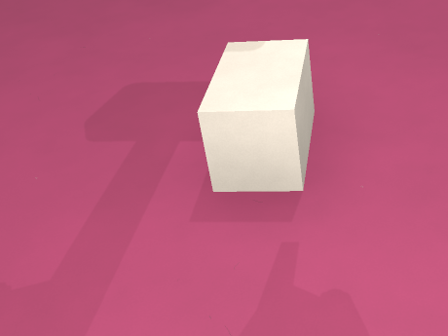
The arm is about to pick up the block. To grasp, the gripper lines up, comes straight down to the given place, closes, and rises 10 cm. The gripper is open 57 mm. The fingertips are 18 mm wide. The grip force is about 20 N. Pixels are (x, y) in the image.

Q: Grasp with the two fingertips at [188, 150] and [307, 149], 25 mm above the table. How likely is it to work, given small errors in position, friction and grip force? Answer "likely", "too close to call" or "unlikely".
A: likely
